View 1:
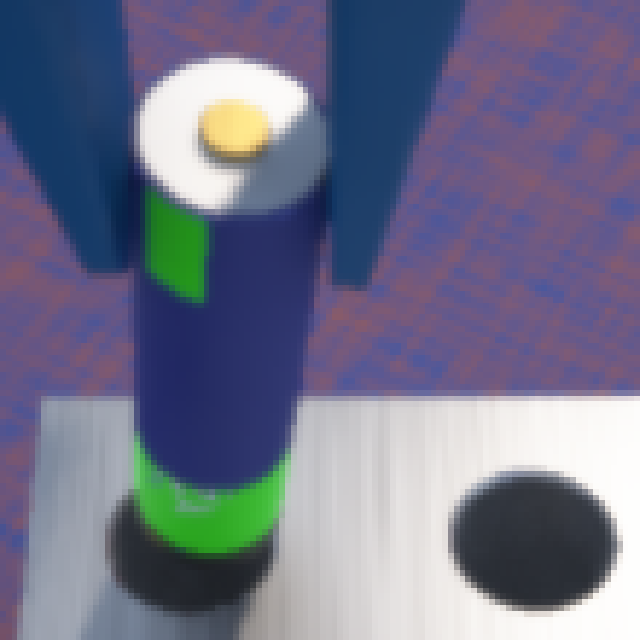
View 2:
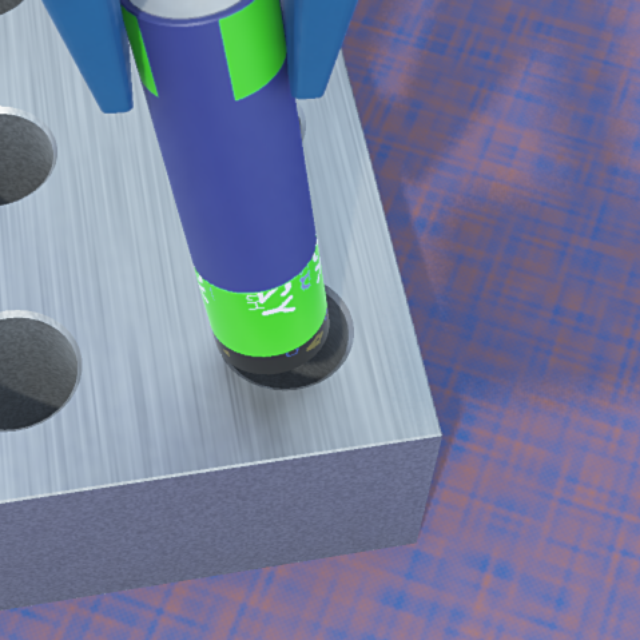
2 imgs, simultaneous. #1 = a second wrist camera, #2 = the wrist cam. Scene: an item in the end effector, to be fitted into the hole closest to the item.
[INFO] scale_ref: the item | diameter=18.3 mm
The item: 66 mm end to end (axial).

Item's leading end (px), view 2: (271, 328)
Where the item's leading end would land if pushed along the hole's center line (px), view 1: (211, 526)
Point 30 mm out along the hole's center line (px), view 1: (169, 385)
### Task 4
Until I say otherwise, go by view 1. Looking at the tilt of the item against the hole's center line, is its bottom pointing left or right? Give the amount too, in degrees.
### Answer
Left, 5°
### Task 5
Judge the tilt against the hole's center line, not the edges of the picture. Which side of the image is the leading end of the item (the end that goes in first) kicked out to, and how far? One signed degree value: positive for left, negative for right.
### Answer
5°
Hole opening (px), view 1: (191, 540)
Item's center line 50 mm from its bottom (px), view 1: (226, 248)
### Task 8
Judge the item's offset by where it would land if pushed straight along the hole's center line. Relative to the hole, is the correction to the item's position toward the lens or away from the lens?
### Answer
Toward the lens
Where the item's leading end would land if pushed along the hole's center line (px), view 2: (272, 343)
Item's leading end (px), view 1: (208, 506)
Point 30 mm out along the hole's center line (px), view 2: (284, 211)
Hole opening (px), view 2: (284, 330)
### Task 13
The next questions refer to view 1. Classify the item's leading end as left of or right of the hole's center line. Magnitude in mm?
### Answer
Right, 2.7 mm
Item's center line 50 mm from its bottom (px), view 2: (216, 75)
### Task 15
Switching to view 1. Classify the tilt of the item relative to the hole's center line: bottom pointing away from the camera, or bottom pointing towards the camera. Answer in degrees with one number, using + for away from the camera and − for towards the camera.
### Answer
7
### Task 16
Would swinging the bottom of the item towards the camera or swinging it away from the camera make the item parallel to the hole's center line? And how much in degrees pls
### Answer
Towards, 7°
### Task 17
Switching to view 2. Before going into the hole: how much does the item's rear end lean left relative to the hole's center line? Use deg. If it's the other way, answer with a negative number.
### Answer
7
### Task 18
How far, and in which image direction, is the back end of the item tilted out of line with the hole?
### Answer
7° to the left
